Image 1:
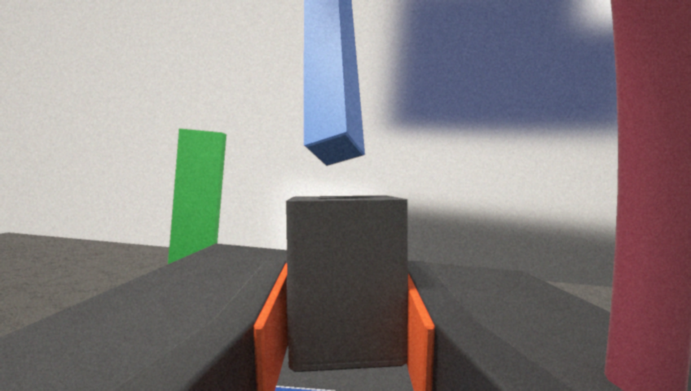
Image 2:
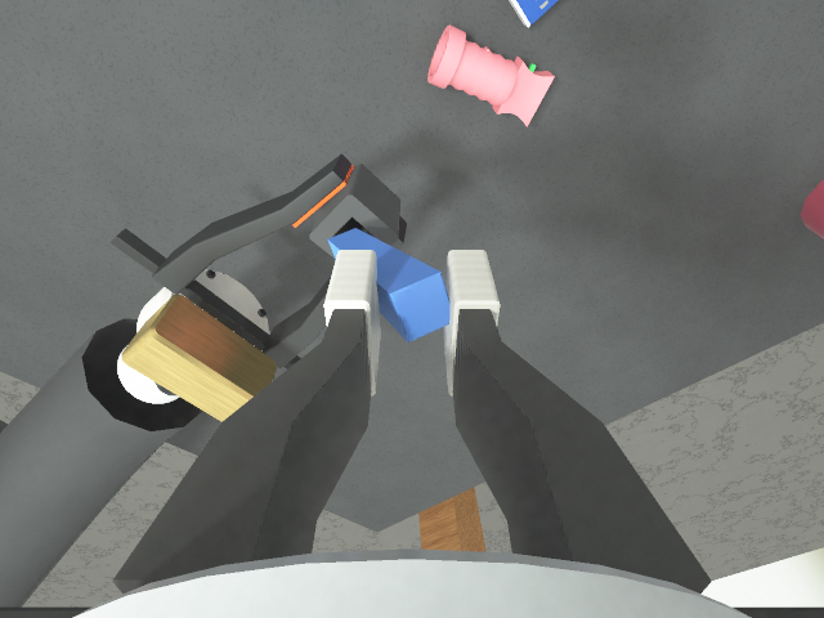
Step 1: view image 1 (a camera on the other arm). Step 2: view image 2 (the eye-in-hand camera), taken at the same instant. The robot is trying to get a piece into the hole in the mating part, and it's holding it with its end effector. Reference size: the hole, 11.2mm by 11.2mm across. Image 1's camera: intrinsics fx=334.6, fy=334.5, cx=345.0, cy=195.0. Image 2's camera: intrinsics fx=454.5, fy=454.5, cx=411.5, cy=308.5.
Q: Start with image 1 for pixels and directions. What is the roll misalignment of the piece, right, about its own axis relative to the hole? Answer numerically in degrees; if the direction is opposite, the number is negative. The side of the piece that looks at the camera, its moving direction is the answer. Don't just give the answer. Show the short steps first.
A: Across its tip, its midline runs from (316, 157) to (354, 145)
Matched to the hole, that would run from (314, 151) to (356, 151)
So it's rolled about 29° left
=> -29

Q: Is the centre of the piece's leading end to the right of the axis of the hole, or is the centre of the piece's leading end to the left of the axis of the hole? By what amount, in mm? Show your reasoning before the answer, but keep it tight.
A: Tip at (335, 151), hole at (343, 197)
Gap along the axis ≈ 10.4 mm
Pushed straight in, it lands at (335, 197)
Its miss has a component of 7.5 px left
Scale that way ≈ 4.37 px/mm
Offset = 7.5 / 4.37 = 1.7 mm
=> Left, 1.7 mm

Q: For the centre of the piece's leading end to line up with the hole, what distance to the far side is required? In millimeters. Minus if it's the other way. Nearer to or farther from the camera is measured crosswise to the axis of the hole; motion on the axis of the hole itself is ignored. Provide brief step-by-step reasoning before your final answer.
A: Image 1: tip at (335, 151), hole at (343, 197)
Image 2: tip at (347, 247), hole at (353, 237)
Let g be the gap along the axis, d the offset away from image 1's camera, and s the offset to the right in image 1
s ≈ -1.7 mm
In image 1 it looks 10.4 mm out along the axis: 1.0 g + 0.05 d = 10.4
In image 2 it looks 4.1 mm out along the axis: 0.48 g - 0.74 d + 0.47 s = 4.1
Solving: g = 10.4 mm, d = 0.1 mm
=> -0.1

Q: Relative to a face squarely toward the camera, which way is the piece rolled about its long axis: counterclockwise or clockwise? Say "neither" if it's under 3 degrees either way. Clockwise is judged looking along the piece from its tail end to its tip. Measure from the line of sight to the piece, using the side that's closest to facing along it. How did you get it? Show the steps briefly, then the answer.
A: Across its tip, its midline runs from (316, 157) to (354, 145)
Square to the camera, that would run from (314, 152) to (356, 150)
So it's rolled about 25° clockwise
=> Clockwise

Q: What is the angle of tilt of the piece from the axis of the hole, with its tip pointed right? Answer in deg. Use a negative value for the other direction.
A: 2

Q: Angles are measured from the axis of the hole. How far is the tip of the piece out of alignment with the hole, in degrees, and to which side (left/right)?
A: 2 degrees, right

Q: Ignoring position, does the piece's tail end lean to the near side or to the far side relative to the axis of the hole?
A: Far side

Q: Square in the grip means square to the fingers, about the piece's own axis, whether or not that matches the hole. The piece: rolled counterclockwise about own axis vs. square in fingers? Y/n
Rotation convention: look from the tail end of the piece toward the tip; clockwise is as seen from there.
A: Yes

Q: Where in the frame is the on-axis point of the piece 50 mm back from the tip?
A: (329, 5)

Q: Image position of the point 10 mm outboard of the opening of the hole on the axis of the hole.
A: (343, 153)

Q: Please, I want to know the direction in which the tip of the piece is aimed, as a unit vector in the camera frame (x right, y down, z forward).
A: [0.05, 0.91, -0.42]

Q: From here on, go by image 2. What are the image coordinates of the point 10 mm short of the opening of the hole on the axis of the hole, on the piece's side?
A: (350, 250)

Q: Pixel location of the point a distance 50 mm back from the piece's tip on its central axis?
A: (383, 276)

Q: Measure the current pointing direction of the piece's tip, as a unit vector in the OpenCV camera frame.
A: [-0.31, -0.27, 0.91]

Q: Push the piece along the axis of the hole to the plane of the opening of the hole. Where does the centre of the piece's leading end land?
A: (350, 233)

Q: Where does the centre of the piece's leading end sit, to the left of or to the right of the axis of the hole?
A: Left

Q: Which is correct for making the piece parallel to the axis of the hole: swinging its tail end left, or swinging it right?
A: Left
